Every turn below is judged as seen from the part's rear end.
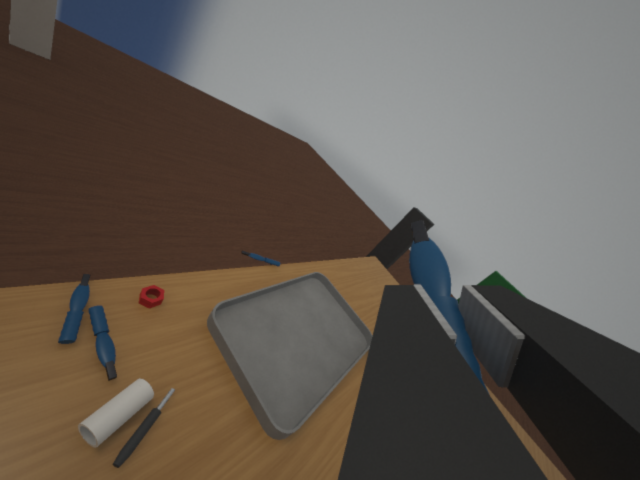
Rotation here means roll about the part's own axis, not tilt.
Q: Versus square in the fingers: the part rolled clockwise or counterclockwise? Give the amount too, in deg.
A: 23° counterclockwise
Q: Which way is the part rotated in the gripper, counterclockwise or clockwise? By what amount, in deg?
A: 23° counterclockwise
